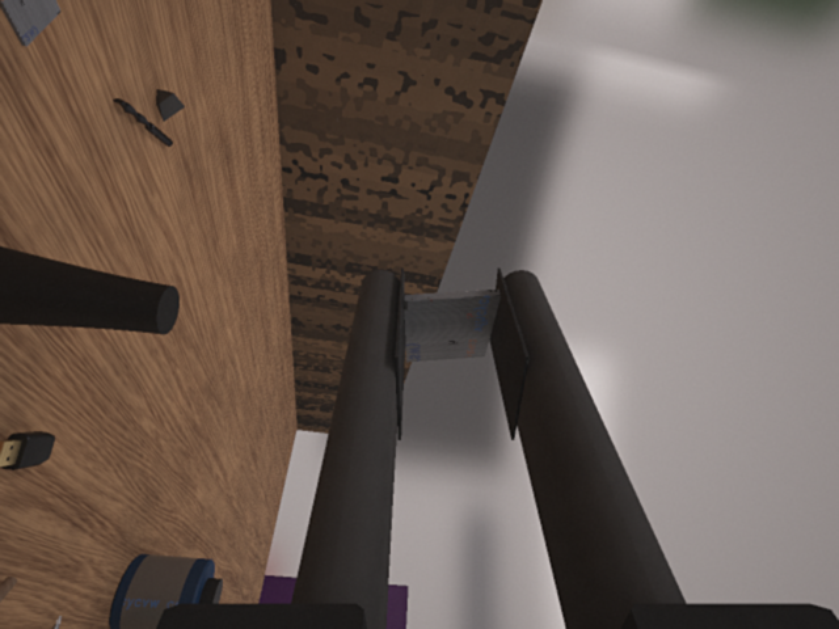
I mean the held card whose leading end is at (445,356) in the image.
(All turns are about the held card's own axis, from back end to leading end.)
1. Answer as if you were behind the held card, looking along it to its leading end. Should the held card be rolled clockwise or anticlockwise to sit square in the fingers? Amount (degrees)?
clockwise, 5°

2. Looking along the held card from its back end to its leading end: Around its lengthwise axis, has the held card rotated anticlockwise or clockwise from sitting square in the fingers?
anticlockwise
